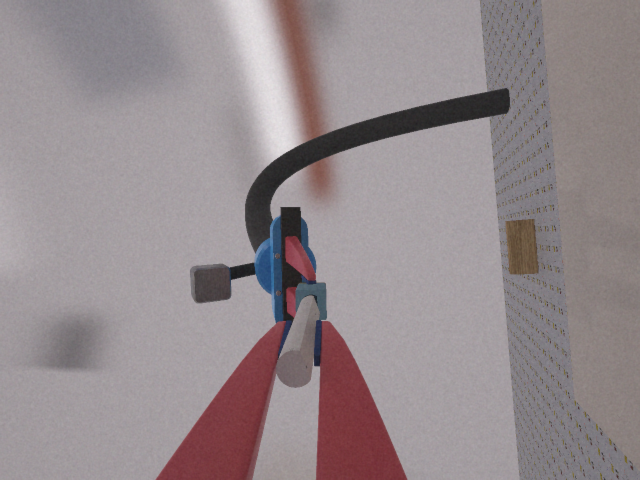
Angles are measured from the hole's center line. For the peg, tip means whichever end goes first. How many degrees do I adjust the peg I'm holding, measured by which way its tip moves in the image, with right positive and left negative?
-1.8°
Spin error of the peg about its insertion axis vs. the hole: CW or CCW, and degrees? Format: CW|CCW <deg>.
CCW 19.8
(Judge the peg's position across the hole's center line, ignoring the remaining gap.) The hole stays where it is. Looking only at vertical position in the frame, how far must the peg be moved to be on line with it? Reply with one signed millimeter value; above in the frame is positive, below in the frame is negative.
-2 mm
